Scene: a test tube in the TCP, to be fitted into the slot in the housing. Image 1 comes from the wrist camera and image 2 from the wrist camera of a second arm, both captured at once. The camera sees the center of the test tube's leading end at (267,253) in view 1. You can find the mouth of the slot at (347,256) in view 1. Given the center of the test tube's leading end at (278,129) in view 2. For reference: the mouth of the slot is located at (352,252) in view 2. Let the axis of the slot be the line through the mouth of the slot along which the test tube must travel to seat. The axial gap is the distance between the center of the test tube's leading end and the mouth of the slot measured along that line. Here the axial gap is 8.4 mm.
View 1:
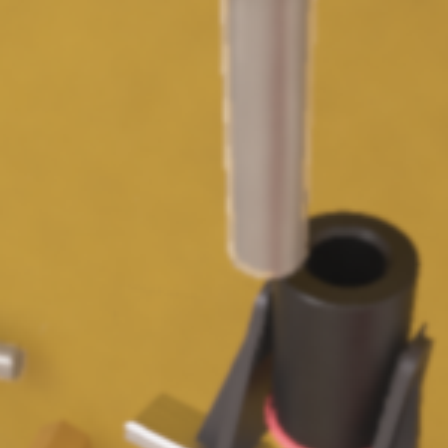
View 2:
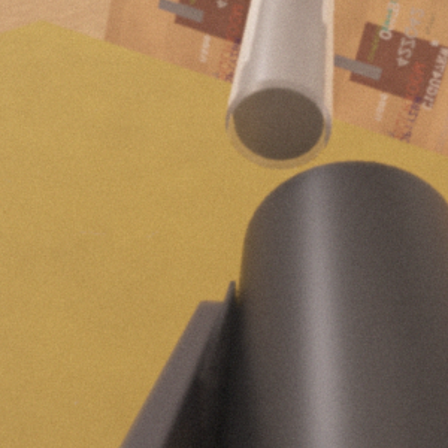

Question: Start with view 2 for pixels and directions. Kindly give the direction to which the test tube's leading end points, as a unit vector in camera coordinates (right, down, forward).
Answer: [-0.03, 0.49, -0.87]
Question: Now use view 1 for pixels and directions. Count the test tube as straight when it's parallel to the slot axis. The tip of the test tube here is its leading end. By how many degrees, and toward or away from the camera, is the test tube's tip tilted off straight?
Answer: 3 degrees, away from the camera.
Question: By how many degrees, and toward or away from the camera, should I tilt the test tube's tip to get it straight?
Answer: 3 degrees, toward the camera.
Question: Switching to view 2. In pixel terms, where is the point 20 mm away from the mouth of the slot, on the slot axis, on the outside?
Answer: (347,178)
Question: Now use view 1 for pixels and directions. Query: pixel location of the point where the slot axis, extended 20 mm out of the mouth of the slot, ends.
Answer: (351,182)
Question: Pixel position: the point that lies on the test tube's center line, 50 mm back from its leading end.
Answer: (268,44)
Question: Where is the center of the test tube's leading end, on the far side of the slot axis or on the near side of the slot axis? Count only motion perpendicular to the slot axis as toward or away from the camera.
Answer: near side
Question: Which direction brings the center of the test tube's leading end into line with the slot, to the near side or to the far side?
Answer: far side
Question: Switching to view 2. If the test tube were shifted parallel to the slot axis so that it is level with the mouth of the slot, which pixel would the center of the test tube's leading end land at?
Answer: (276,159)
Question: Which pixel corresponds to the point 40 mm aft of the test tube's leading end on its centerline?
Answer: (291,15)
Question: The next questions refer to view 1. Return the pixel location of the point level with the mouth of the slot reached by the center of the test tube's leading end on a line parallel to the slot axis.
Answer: (267,284)
